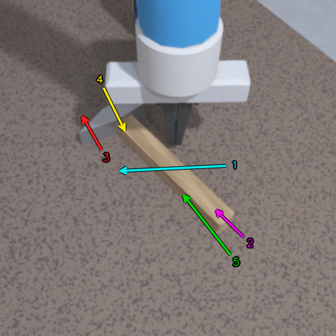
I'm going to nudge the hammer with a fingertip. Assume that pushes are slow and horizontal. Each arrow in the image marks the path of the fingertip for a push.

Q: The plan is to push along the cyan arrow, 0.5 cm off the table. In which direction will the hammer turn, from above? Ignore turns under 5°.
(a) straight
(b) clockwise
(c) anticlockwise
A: b
